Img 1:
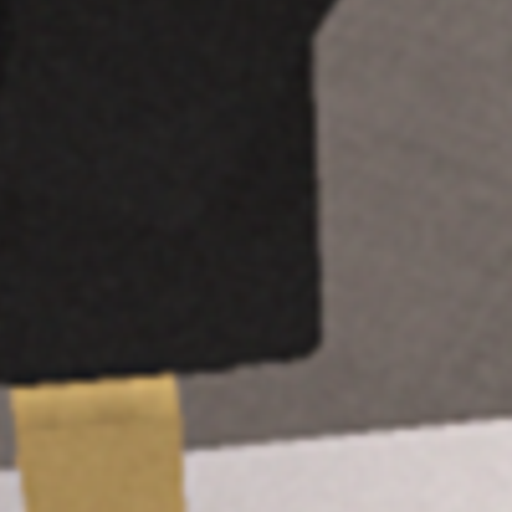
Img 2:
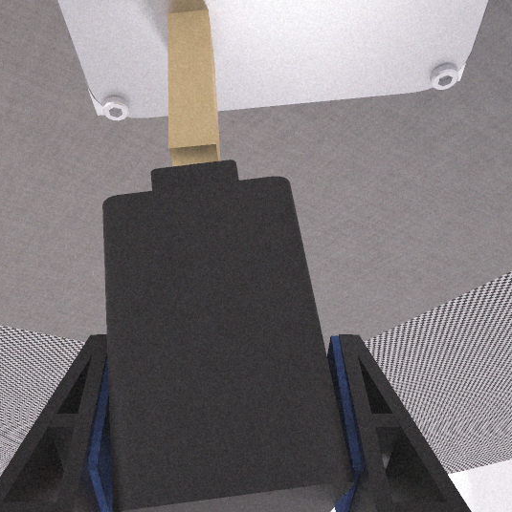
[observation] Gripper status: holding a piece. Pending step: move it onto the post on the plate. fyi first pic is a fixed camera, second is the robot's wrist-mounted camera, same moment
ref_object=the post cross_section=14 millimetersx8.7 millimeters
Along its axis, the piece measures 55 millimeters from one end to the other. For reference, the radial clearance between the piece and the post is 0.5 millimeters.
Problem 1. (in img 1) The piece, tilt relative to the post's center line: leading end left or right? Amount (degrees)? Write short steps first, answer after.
Leading end at (115, 316)
10 mm back along its center line: (107, 234)
If it were straight, that would be at (108, 228)
The difference has a component of 1.6 px left
At about 12.07 px/mm, that's 1.6 / 12.07 = 0.1 mm
Its rear end leans asin(0.1 / 10) = 1° that way, so its leading end points right
=> 1° right
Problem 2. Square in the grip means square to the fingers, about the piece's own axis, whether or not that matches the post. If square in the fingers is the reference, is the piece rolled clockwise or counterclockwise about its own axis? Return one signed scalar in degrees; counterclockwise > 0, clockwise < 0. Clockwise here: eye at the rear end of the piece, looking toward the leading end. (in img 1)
2
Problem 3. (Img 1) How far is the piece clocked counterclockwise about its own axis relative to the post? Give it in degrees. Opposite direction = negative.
-2
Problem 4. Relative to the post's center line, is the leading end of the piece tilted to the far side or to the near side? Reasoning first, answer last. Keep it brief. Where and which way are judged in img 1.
If it were straight, the piece would be seen about 46° from end-on
It's seen about 42° from end-on
Its rear end leans 46 - 42 = 4° to the near side, so its leading end points to the far side
=> far side
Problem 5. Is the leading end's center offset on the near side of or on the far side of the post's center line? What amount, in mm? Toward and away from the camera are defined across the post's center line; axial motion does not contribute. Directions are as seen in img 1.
0.0 mm
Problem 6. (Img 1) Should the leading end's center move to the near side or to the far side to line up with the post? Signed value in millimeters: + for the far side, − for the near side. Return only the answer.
0.0
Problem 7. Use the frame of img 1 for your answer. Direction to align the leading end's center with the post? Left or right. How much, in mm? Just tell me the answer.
2.4 mm left
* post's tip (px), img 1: (93, 387)
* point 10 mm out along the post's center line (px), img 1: (86, 303)
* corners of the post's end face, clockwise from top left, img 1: (8, 359), (167, 343), (180, 416), (16, 432)
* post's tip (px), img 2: (196, 170)
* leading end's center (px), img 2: (197, 197)
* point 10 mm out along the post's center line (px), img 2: (198, 213)
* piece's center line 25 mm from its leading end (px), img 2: (212, 321)
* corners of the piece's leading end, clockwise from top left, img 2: (149, 168), (236, 157), (238, 223), (164, 232)
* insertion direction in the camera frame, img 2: [-0.05, -0.88, 0.48]
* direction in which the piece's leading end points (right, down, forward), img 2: [-0.12, -0.88, 0.47]
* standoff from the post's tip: 8.3 mm
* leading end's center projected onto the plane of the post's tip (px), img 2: (196, 162)
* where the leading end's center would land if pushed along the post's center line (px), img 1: (120, 385)
